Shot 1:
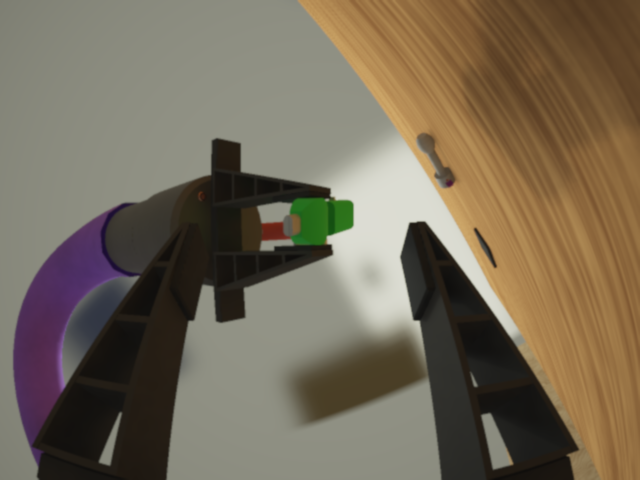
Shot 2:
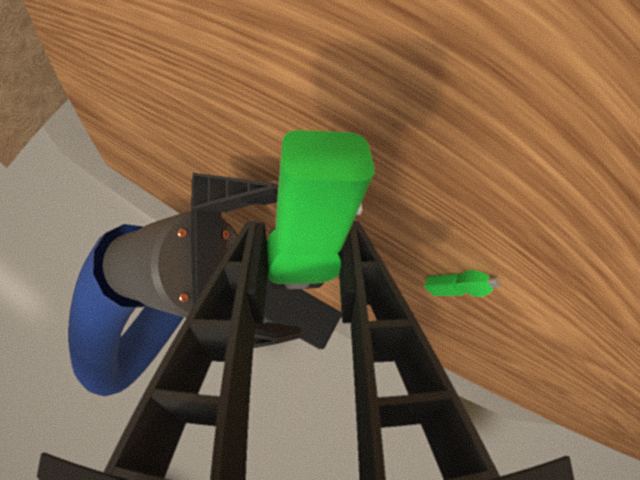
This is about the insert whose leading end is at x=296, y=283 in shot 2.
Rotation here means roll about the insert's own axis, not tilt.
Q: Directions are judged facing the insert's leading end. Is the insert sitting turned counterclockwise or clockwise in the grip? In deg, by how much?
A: clockwise, 5 degrees
